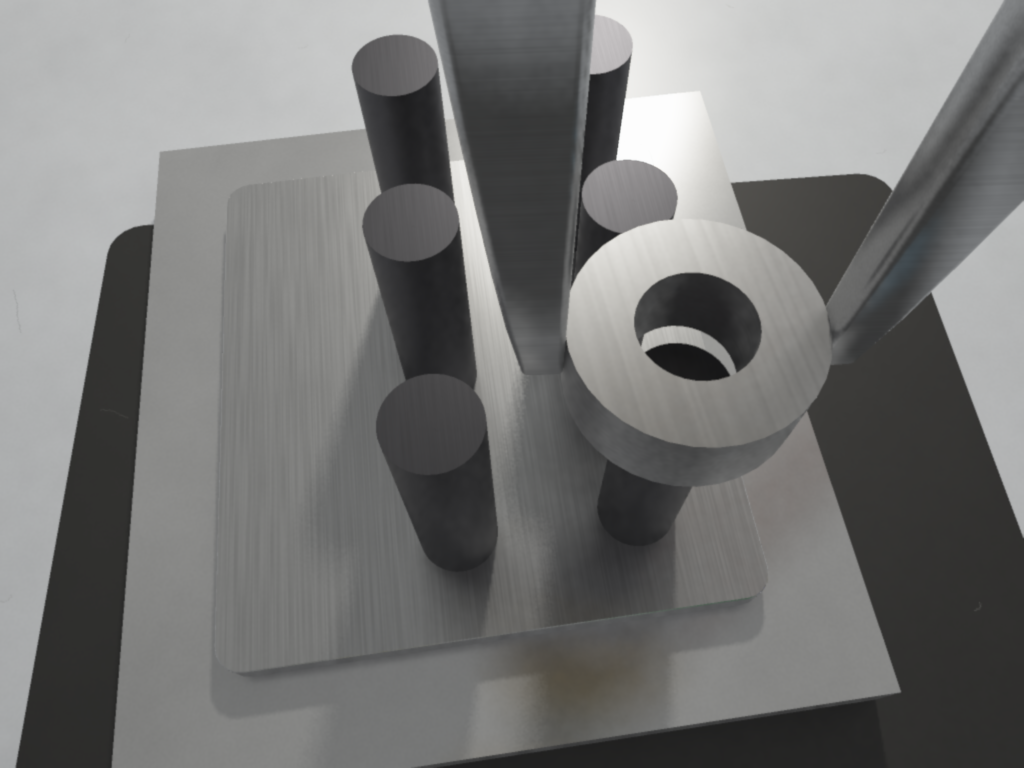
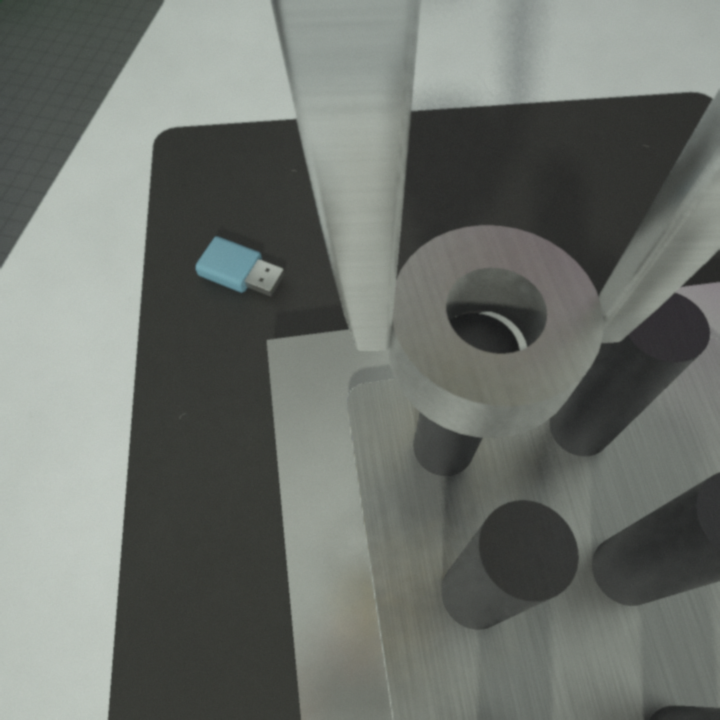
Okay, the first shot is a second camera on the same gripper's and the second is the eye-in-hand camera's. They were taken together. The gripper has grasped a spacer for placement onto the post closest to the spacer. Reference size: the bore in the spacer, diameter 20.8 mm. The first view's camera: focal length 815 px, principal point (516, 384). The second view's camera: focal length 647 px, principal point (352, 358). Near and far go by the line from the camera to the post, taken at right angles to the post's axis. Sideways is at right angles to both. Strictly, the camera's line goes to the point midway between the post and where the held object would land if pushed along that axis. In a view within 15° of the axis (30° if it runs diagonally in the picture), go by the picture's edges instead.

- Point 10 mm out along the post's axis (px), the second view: (484, 328)
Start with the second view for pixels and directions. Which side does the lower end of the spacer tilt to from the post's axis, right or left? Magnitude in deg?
0.0°
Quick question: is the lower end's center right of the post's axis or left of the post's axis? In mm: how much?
1.0 mm right
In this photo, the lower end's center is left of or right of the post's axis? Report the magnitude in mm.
1.0 mm right
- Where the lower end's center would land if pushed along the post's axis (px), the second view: (479, 355)
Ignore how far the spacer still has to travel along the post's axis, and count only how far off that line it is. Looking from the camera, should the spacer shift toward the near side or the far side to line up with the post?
Far side
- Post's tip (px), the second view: (477, 349)
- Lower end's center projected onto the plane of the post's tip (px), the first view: (676, 382)
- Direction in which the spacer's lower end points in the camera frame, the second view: [0.01, 0.45, 0.89]
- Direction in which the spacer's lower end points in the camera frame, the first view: [0.01, 0.45, 0.89]
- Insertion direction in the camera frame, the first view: [0.01, 0.45, 0.89]
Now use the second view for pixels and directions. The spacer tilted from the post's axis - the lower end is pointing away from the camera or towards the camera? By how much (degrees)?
0.0°
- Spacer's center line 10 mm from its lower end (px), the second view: (489, 327)
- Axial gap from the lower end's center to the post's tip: 3.1 mm
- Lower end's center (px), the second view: (482, 349)
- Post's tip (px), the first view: (680, 389)
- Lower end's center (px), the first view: (679, 374)
